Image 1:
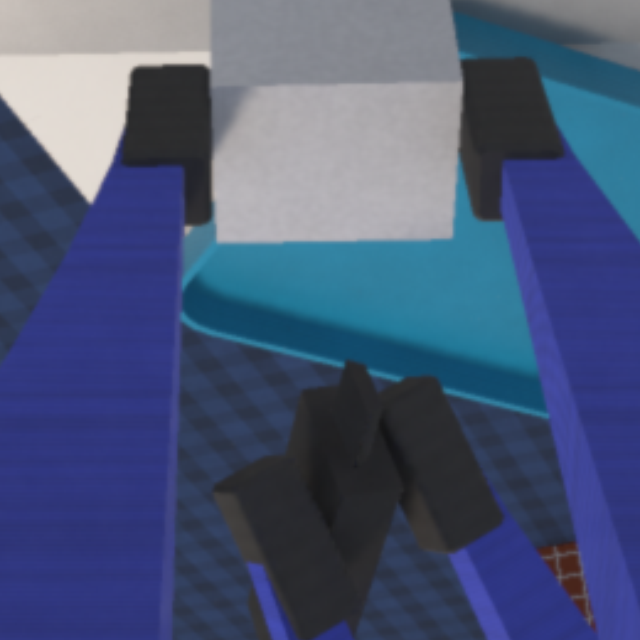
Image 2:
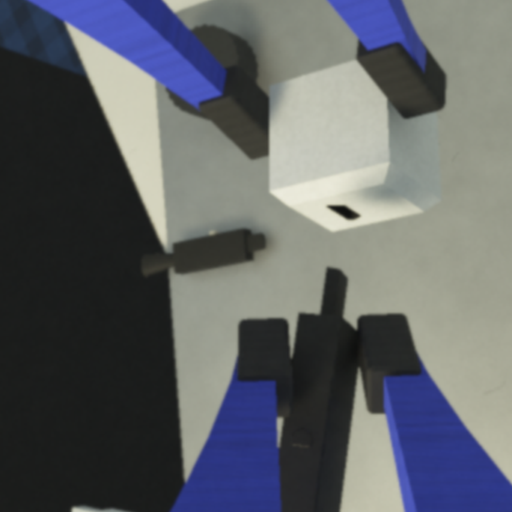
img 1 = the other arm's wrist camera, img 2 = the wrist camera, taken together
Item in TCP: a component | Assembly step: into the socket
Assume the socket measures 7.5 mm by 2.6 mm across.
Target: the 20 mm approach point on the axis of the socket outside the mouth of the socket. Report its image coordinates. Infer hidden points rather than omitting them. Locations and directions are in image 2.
[348, 340]
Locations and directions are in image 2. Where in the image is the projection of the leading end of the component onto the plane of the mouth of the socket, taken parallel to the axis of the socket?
[336, 180]
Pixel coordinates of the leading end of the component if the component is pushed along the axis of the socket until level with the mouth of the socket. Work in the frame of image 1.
[369, 278]
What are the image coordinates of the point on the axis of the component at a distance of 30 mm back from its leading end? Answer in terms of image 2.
[308, 494]
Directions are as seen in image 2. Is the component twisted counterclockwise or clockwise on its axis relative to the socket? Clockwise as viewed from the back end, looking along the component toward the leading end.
Clockwise
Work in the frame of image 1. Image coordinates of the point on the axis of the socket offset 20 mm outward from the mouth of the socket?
[304, 337]
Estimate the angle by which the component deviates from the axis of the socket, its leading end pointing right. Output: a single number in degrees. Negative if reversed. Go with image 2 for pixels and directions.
9
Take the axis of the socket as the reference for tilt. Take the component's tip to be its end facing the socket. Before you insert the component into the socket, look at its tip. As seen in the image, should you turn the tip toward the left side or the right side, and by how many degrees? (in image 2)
The left side, 9 degrees
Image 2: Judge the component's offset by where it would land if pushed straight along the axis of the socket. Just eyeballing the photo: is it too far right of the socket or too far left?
It's too far left.
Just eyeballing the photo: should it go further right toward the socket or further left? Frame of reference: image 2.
It should go further right.
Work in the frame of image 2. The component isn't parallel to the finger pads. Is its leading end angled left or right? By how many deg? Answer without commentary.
Right, 11°
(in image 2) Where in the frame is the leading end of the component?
[338, 273]
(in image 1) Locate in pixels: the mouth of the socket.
[305, 186]
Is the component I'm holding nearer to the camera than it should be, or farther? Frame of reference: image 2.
It's nearer than it should be.
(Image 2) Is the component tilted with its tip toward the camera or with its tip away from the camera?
It's tilted 4° with its tip toward the camera.
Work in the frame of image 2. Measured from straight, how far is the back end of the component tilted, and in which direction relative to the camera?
4°, away from the camera
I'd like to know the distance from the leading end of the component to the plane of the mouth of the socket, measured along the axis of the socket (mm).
13.8 mm
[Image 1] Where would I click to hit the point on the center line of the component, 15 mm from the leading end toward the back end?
[335, 490]
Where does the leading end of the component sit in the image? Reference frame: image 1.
[365, 385]
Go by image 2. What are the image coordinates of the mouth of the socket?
[345, 212]
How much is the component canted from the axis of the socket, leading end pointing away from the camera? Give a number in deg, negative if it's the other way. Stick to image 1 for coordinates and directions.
1
